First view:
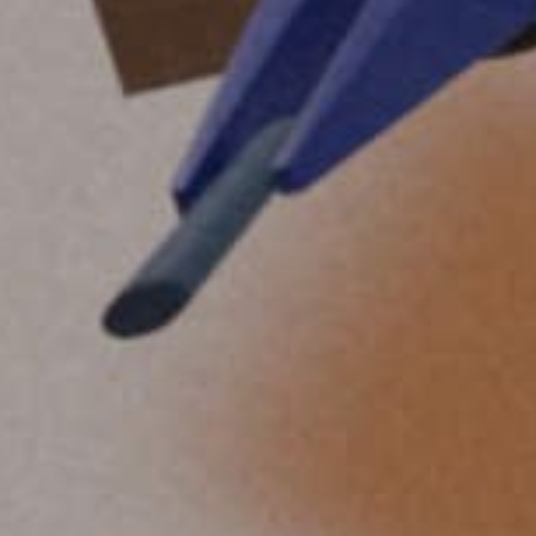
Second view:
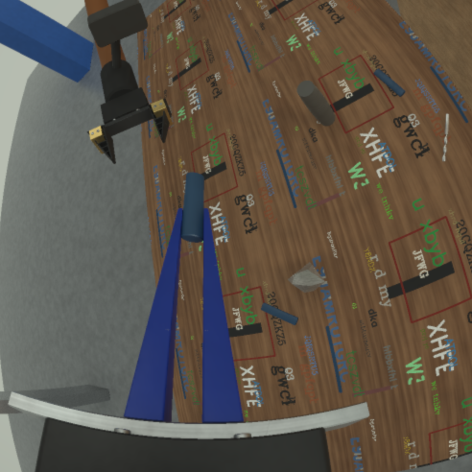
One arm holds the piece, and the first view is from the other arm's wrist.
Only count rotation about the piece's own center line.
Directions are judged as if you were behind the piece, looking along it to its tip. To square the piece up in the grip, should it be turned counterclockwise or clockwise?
Counterclockwise
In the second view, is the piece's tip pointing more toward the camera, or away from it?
Away
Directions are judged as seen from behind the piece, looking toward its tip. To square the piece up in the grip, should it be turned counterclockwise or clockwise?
Counterclockwise
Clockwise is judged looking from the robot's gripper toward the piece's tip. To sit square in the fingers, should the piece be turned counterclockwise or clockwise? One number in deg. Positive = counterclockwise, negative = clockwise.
16
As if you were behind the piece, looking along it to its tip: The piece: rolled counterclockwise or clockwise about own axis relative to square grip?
Clockwise
